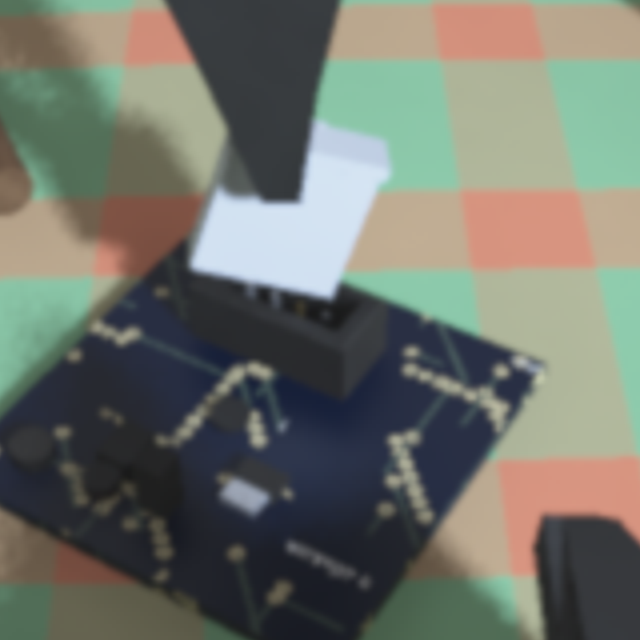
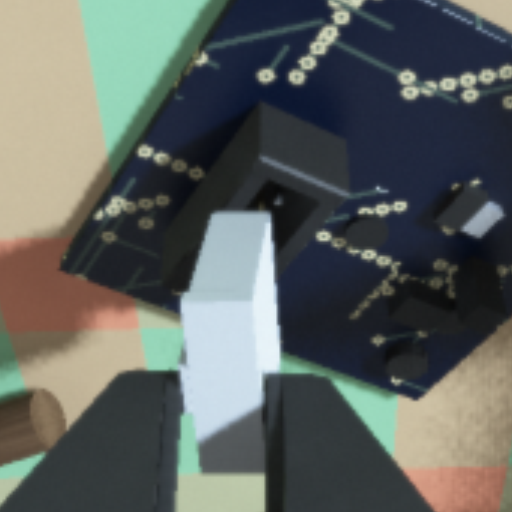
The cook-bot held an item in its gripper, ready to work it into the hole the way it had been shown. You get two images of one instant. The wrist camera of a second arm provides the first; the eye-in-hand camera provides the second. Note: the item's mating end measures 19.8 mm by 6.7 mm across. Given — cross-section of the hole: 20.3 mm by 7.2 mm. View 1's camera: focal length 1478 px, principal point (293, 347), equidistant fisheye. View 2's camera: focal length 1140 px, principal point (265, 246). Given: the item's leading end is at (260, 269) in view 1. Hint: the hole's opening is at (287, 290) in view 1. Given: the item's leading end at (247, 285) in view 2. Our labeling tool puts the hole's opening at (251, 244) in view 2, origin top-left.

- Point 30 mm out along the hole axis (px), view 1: (281, 113)
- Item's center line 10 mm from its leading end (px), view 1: (281, 212)
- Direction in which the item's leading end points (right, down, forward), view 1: [-0.30, 0.73, 0.61]
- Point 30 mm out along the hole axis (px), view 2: (249, 455)
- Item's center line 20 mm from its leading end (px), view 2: (227, 378)
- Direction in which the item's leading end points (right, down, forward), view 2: [0.09, -0.46, 0.88]
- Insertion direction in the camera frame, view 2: [0.00, -0.72, 0.70]
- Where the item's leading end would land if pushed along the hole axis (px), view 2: (247, 264)
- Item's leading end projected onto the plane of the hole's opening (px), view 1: (261, 287)
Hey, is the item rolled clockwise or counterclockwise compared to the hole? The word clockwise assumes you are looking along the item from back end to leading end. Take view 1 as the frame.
Counterclockwise
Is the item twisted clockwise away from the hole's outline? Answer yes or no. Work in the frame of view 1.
No
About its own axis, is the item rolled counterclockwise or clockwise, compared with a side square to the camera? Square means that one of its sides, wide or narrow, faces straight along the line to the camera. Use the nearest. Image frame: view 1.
Counterclockwise
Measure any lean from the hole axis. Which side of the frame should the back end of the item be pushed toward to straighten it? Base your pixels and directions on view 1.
Left
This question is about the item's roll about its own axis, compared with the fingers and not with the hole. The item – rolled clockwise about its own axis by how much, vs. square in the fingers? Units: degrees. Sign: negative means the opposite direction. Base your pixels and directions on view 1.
-6
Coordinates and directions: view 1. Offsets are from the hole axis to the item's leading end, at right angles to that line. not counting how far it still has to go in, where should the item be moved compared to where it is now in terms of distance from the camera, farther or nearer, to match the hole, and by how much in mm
nearer, 1 mm
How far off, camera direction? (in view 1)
1 mm too far from the camera.
